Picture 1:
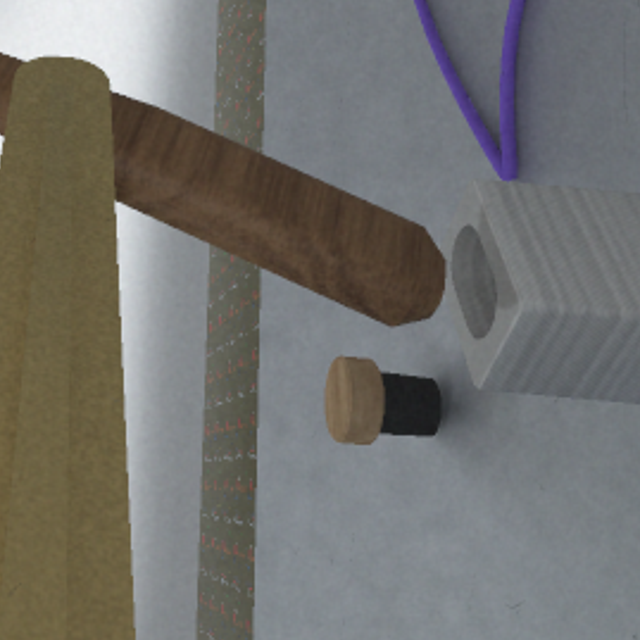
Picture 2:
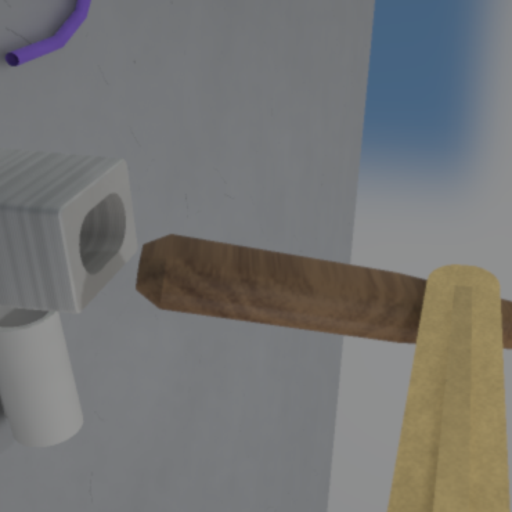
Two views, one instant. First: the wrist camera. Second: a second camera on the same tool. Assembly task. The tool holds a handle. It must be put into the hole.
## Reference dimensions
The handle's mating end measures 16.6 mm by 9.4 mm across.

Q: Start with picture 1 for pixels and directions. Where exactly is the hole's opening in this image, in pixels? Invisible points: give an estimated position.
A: (472, 280)
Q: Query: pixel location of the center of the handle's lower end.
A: (434, 288)
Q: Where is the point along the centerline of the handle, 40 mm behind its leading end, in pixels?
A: (162, 164)
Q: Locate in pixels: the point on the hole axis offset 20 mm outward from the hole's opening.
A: (330, 268)
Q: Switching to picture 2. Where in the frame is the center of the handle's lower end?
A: (139, 266)
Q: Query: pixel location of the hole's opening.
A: (104, 232)
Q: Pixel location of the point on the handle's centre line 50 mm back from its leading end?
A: (430, 312)
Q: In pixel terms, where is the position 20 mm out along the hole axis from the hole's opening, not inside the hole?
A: (224, 243)
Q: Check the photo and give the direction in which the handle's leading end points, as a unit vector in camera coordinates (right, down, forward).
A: [-0.94, -0.14, -0.32]
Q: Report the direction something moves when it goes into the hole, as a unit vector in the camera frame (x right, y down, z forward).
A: [-1.00, -0.09, 0.02]
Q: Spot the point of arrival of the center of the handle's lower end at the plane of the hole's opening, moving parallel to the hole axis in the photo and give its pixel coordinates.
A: (93, 262)
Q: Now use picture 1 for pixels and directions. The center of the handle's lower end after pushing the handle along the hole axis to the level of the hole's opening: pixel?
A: (490, 293)
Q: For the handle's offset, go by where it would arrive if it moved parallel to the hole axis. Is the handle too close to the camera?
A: Yes.
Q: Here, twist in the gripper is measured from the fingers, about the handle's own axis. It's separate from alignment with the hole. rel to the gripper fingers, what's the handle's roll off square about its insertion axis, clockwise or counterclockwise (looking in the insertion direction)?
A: clockwise
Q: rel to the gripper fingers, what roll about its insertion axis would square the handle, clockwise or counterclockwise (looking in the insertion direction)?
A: counterclockwise
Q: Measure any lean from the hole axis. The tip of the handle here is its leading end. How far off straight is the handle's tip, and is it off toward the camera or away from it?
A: 1.8°, toward the camera
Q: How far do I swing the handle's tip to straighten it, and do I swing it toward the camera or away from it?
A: 1.8°, away from the camera
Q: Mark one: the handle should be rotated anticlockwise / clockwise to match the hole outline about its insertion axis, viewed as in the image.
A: anticlockwise
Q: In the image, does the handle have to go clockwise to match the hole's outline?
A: No.
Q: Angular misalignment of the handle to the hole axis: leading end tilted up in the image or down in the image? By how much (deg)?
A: down, 19.7°
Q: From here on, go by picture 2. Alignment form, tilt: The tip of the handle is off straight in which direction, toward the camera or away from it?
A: The tip is off straight by 19.3° toward the camera.
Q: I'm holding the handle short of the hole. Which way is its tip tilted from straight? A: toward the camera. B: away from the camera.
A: A
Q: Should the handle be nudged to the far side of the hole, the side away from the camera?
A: Yes
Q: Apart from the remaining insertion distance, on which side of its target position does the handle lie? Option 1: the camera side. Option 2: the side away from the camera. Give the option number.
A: 1
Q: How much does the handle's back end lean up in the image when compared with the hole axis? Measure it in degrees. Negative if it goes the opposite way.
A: -4.5
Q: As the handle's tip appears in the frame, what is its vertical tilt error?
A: Tip tilted up
